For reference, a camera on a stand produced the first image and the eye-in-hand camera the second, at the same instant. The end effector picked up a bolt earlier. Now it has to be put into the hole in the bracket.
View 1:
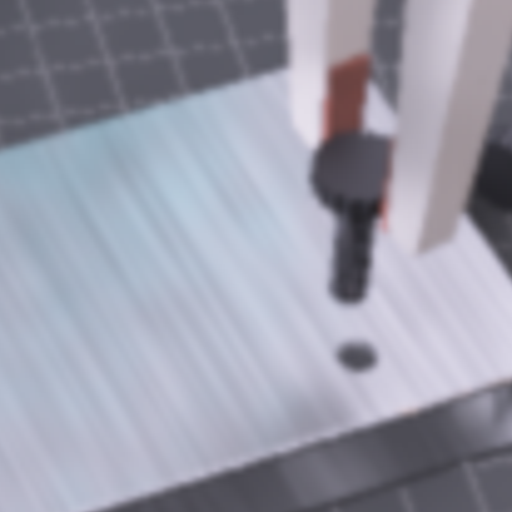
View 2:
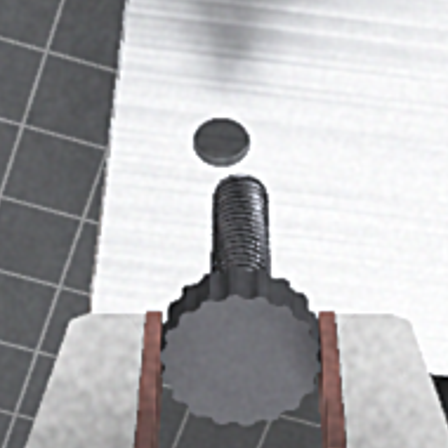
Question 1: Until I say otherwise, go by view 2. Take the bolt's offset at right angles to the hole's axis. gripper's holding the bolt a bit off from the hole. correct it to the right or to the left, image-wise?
to the left
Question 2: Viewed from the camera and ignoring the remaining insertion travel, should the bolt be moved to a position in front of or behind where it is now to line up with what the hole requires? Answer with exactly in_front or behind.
behind
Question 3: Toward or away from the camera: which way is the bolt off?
Toward the camera
